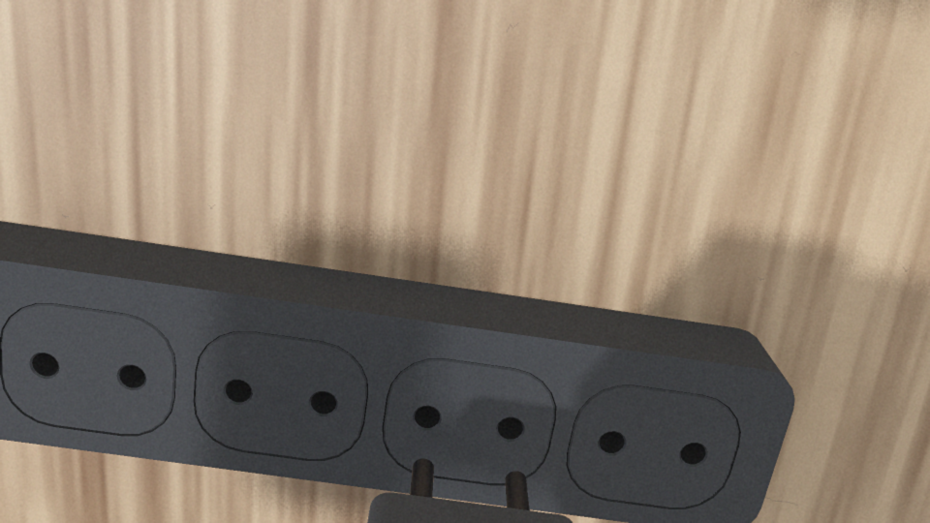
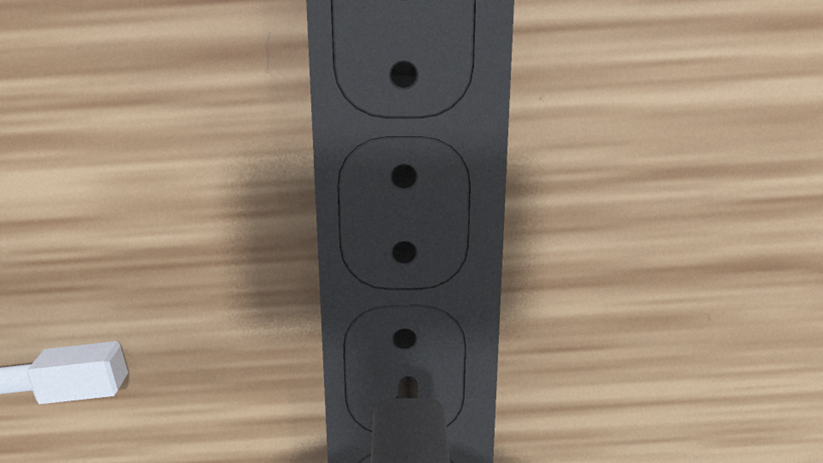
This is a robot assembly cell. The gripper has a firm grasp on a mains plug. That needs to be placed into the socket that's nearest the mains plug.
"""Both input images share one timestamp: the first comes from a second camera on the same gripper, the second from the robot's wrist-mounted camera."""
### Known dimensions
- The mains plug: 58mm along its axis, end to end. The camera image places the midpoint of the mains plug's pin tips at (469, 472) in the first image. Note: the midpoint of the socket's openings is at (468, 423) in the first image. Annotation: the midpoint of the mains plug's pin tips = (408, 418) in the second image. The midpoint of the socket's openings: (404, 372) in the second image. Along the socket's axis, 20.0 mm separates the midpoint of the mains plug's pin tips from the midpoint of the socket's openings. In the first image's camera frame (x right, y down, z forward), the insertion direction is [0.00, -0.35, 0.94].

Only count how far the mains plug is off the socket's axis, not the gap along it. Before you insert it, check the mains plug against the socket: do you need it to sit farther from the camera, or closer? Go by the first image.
Farther
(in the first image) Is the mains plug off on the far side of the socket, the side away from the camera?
No
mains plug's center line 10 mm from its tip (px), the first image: (469, 502)
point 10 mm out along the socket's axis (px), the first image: (469, 448)
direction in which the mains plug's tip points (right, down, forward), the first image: [0.00, -0.35, 0.94]
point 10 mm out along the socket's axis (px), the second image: (405, 394)
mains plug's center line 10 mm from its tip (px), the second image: (408, 445)
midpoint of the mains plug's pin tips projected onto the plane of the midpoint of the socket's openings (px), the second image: (407, 372)
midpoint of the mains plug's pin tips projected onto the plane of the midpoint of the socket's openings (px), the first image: (469, 421)
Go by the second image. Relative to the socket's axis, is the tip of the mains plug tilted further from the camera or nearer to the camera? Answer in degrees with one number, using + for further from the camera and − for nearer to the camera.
-0.1
